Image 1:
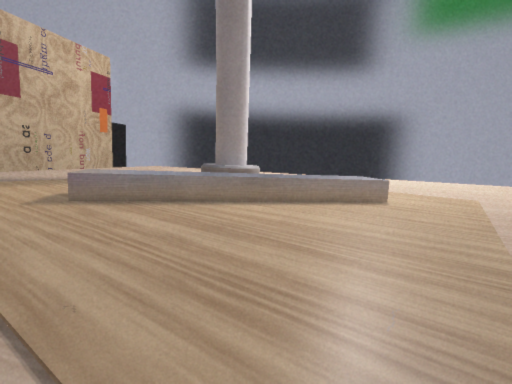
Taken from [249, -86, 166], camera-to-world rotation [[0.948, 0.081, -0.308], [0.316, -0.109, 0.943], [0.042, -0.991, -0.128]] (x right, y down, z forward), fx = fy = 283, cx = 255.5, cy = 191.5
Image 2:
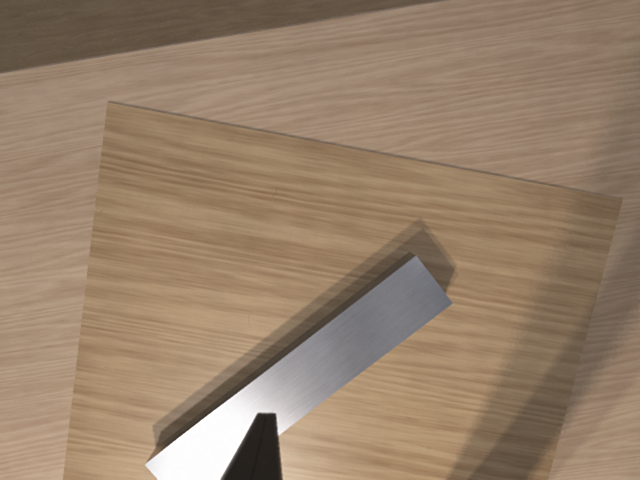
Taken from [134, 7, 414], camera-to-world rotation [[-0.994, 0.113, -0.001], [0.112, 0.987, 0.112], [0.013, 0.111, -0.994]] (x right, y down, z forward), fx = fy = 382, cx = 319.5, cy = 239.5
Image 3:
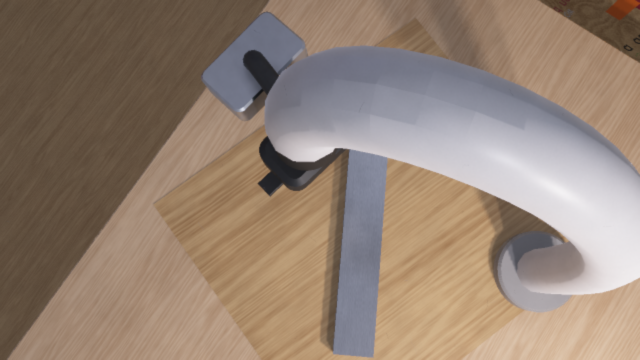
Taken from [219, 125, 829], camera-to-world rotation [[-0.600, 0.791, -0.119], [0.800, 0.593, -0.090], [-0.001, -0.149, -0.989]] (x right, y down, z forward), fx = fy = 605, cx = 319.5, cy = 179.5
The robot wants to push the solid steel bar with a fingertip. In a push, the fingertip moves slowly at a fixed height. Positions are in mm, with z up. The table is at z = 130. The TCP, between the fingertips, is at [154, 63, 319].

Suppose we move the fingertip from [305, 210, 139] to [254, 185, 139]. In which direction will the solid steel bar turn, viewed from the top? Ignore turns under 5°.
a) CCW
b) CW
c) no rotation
c
